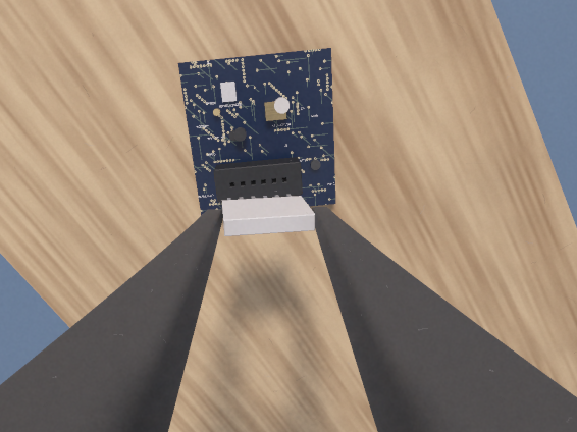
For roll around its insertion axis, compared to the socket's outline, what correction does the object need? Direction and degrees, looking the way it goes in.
Counterclockwise 4°
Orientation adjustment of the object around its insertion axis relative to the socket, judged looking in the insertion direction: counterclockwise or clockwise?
counterclockwise
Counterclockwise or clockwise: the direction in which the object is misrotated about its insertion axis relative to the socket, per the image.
clockwise
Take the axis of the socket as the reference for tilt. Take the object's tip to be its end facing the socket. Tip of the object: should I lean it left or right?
Right.
